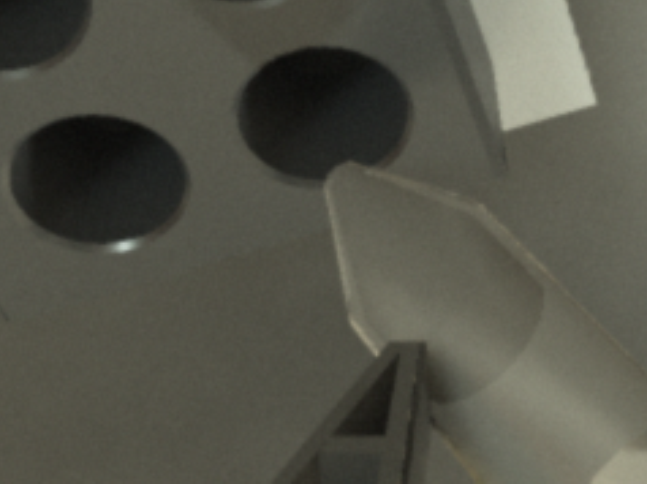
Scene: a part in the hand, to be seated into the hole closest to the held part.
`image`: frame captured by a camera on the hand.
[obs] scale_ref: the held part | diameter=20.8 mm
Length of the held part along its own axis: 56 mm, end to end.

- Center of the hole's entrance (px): (323, 119)
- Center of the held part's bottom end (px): (341, 178)
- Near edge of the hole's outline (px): (325, 50)
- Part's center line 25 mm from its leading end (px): (450, 301)
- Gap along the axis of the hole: 10 mm
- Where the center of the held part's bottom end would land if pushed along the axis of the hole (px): (343, 128)

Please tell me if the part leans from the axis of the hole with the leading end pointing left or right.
Left

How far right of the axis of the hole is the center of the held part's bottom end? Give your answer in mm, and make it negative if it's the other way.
3

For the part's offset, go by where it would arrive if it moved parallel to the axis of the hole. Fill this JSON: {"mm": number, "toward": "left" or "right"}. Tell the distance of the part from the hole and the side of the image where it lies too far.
{"mm": 3, "toward": "right"}

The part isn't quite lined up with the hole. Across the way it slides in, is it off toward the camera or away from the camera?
away

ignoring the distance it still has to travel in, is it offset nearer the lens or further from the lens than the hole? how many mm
further from the lens, 2 mm

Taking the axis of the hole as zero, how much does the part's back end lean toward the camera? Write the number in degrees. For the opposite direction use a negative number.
0

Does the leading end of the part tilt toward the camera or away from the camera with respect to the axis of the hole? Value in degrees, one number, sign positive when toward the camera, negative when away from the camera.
0
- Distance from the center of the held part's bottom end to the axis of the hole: 3 mm
